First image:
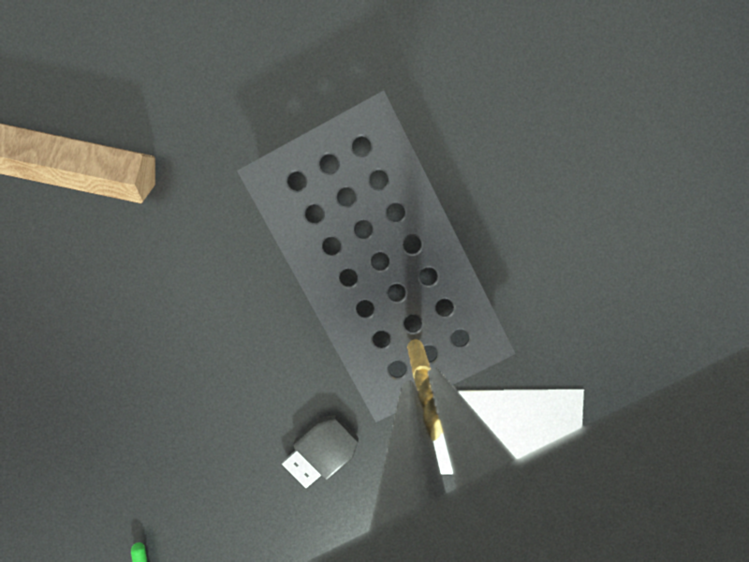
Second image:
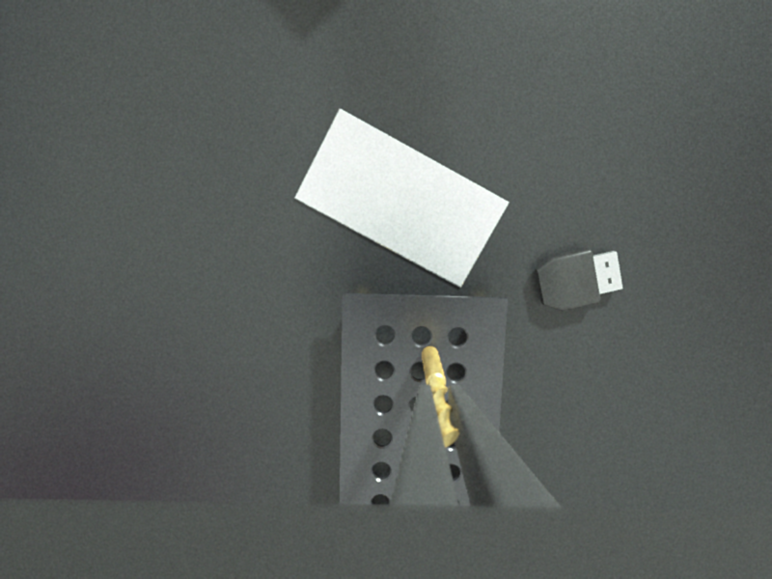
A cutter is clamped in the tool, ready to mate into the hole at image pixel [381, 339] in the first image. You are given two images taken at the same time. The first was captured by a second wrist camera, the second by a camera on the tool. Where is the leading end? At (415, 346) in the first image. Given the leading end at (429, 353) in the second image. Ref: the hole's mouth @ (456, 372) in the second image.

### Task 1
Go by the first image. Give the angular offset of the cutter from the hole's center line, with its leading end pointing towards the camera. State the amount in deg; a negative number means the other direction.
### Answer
0
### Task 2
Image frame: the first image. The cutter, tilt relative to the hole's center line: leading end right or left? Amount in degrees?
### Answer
Left, 1 deg
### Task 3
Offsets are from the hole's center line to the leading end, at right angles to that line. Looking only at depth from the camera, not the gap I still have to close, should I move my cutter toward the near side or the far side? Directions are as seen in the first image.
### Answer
Toward the near side.
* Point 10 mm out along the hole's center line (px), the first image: (381, 347)
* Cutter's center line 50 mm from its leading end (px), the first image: (429, 399)
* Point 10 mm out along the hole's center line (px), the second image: (459, 382)
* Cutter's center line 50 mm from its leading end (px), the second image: (441, 408)
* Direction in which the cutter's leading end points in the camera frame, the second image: [0.02, -0.16, 0.99]
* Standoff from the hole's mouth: 0.22 cm
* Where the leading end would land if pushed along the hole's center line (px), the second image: (429, 352)
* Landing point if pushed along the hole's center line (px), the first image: (414, 345)
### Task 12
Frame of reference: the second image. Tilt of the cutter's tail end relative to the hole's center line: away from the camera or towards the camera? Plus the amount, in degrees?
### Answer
0 deg
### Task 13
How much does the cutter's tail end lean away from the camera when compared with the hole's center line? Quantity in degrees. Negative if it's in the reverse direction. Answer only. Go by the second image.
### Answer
0
